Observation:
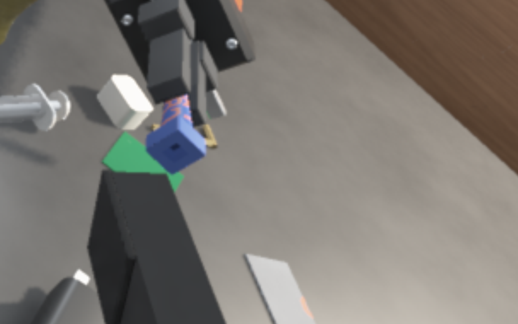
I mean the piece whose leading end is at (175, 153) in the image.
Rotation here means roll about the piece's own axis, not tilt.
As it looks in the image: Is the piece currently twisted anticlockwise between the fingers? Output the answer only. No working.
yes
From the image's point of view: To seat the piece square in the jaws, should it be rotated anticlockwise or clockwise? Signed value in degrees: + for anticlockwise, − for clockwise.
-17
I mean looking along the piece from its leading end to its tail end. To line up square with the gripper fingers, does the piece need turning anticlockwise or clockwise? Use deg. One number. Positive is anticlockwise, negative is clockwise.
-17
